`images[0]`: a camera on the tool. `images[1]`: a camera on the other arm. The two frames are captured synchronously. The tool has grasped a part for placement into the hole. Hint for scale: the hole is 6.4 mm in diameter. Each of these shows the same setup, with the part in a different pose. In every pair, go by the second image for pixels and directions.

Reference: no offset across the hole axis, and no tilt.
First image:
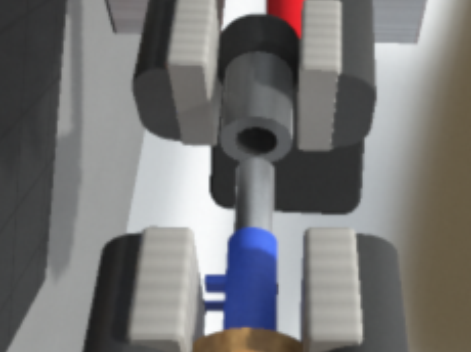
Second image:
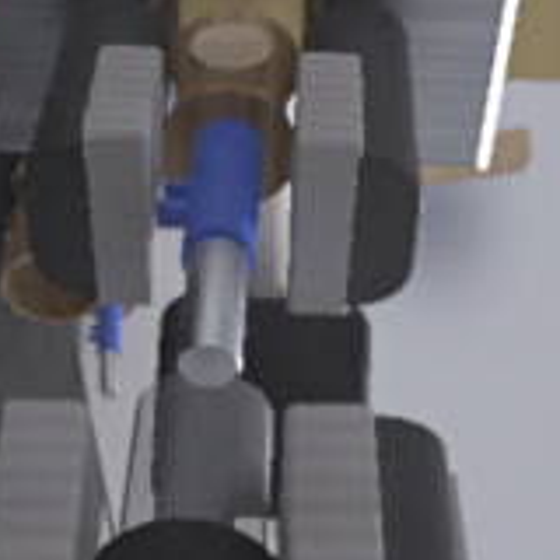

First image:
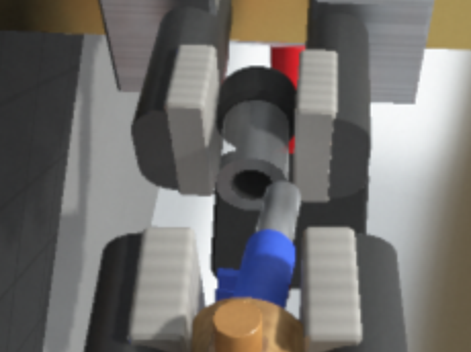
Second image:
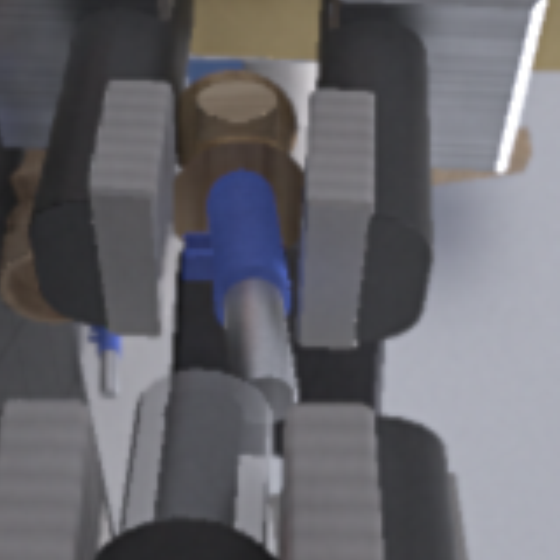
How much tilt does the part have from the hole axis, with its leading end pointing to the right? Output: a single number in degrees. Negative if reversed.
6

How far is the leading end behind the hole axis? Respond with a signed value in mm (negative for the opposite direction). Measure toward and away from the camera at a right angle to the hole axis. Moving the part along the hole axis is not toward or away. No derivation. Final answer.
-0.5

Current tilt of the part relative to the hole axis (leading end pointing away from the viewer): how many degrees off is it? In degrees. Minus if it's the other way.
-8
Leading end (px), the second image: (264, 400)
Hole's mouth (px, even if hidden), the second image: (203, 415)
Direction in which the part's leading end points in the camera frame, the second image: [0.06, 0.58, -0.81]

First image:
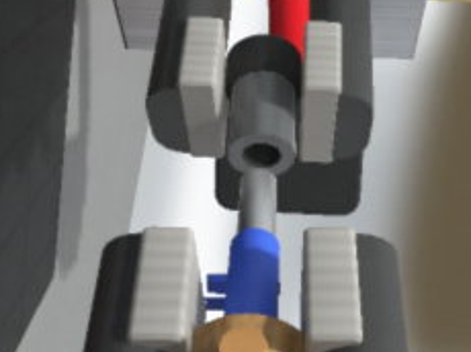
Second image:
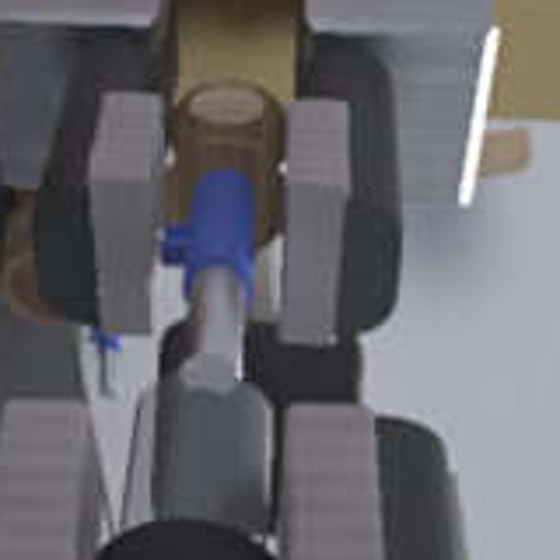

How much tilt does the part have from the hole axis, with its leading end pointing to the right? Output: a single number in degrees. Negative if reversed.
0

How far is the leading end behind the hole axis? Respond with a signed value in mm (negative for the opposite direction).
5.4

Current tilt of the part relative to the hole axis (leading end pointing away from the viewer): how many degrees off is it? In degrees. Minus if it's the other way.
-9
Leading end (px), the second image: (209, 375)
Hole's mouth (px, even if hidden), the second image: (203, 415)
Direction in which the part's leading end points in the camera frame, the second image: [-0.04, 0.57, -0.82]
